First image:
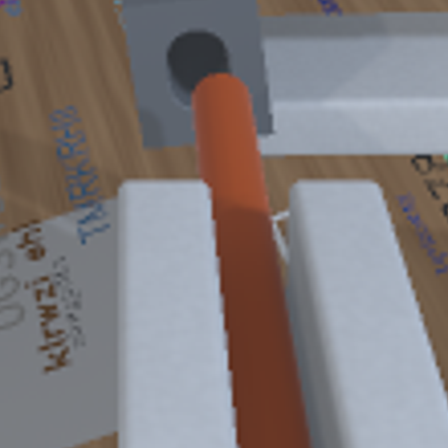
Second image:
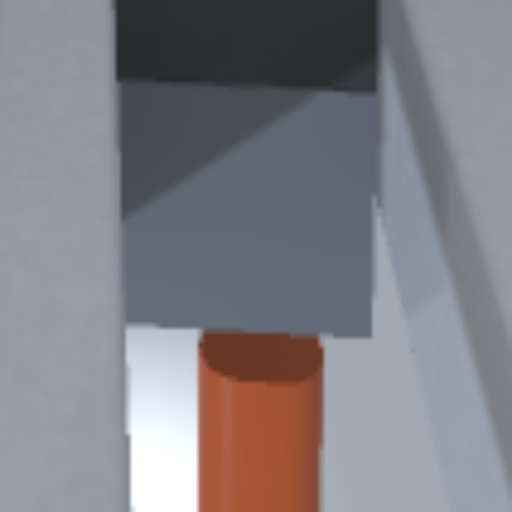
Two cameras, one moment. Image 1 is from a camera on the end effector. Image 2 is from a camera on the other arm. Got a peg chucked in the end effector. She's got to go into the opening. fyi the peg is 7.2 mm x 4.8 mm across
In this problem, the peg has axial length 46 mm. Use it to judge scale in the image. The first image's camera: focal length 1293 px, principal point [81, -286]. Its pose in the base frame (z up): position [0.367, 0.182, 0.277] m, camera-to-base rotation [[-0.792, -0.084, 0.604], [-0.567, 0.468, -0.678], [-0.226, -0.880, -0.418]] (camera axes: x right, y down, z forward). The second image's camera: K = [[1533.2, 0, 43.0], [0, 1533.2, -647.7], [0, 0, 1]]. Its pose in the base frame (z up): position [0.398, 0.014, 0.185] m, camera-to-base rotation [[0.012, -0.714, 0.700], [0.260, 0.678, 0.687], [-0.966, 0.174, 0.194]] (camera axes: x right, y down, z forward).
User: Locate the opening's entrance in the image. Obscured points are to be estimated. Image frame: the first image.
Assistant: [198, 71]
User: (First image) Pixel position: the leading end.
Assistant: [222, 112]
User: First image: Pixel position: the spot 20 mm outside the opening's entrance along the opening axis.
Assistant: [214, 217]
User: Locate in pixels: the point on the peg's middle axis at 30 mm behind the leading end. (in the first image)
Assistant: [260, 385]
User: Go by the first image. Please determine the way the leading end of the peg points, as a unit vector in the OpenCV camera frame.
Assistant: [0.03, -0.25, 0.97]
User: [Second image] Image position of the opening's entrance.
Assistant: [240, 253]
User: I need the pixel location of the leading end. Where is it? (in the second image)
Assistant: [260, 347]
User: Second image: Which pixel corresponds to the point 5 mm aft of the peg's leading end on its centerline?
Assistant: [260, 421]
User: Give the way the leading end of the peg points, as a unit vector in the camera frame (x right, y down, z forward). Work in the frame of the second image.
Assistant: [-0.02, -0.98, -0.17]
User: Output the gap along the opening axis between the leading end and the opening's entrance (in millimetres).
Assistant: 4.8 mm
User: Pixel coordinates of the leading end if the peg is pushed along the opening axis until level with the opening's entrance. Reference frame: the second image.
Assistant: [261, 274]
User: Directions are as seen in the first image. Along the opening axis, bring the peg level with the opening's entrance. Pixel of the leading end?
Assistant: [218, 81]
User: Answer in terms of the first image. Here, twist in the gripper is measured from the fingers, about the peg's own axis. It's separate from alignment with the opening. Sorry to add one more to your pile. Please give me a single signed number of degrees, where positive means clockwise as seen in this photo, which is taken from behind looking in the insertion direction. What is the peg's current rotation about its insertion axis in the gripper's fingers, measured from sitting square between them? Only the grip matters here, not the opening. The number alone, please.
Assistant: -8
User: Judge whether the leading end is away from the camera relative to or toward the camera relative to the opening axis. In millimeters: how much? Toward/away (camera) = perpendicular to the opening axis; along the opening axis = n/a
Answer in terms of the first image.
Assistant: away, 1.1 mm
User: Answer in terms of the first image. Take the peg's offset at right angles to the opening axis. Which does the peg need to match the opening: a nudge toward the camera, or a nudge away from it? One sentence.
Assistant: It needs a nudge toward the camera.
